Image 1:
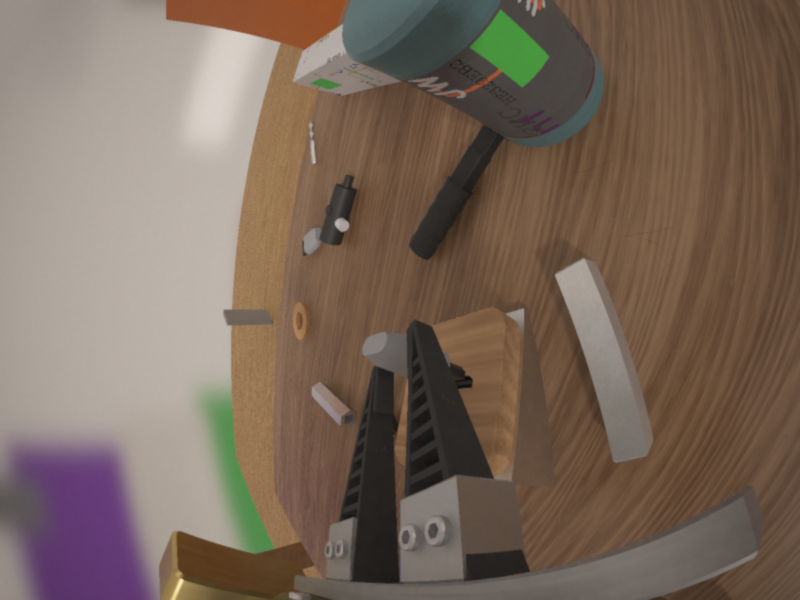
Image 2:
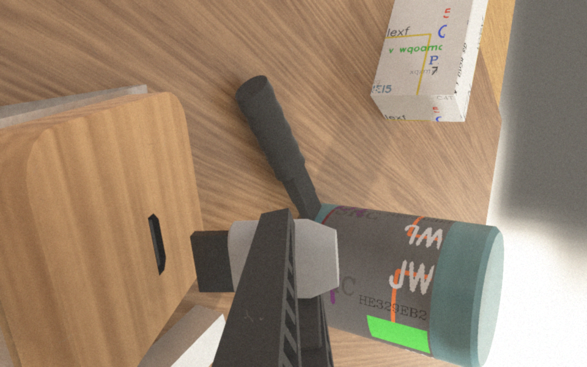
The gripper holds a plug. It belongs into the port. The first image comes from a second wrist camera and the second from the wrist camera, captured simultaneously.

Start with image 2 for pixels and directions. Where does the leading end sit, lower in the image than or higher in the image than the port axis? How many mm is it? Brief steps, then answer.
Leading end at (197,260), port at (158,243)
Gap along the axis ≈ 8.7 mm
Pushed straight in, it lands at (161,260)
Its miss has a component of 17.6 px down in the image
Scale that way ≈ 4.42 px/mm
Offset = 17.6 / 4.42 = 4.0 mm
Final answer: Lower, 4.0 mm
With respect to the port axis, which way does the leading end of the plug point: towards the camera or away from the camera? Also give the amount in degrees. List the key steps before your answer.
If it were straight, the plug would be seen about 69° from end-on
It's seen about 69° from end-on
Its back end leans 69 - 69 = 0°
Final answer: 0 degrees
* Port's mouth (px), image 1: (458,382)
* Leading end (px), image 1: (450,375)
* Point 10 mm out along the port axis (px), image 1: (438,375)
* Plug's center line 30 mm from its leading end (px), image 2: (329,258)
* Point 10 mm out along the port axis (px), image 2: (200,242)
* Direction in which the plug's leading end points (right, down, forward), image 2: [-0.99, 0.04, 0.16]
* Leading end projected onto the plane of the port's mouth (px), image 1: (467,381)
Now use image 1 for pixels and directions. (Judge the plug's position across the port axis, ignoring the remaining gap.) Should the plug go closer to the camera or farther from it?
Farther
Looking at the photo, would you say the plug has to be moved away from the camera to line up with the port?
Yes
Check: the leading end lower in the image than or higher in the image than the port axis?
Higher
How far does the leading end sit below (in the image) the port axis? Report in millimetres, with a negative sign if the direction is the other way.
-1.6
